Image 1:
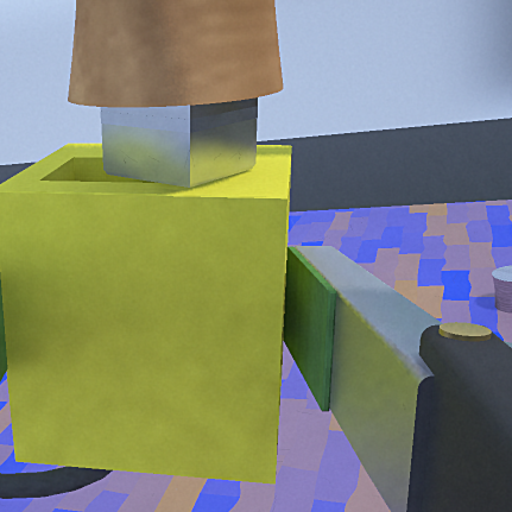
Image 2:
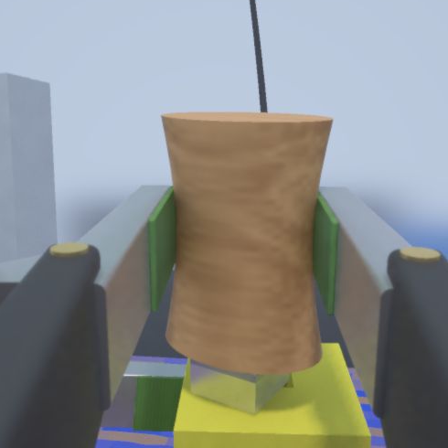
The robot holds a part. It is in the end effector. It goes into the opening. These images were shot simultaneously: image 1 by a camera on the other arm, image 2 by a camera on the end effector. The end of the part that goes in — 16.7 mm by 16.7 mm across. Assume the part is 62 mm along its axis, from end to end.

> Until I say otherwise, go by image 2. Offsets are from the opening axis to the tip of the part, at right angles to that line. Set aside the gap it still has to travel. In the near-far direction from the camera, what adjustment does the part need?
Move it farther from the camera.
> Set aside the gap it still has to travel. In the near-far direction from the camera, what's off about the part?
It's too near the camera.
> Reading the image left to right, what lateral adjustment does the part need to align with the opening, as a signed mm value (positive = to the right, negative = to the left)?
+2.8 mm
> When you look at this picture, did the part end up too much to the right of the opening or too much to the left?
left
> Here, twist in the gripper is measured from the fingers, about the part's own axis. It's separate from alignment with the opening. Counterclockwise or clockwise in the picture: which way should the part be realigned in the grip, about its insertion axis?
counterclockwise
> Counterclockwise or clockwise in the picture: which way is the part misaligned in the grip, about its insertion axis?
clockwise
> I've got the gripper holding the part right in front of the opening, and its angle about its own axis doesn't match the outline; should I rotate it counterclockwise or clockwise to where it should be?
Rotate it 30° counterclockwise.
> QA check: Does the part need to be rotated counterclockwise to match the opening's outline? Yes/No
Yes
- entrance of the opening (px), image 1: (114, 168)
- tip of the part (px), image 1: (180, 171)
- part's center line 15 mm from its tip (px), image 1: (179, 70)
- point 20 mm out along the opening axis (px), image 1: (109, 37)
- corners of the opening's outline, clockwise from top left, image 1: (38, 180), (73, 157), (182, 158), (163, 183)
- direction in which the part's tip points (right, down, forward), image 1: [0.02, 0.93, 0.36]
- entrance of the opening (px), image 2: (252, 367)
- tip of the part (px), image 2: (240, 388)
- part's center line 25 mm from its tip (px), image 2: (241, 286)
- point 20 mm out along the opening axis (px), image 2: (253, 291)
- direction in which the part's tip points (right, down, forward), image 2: [0.00, 0.97, 0.23]
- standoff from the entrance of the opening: 0.3 mm
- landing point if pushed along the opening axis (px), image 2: (240, 389)
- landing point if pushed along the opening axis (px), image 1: (180, 173)
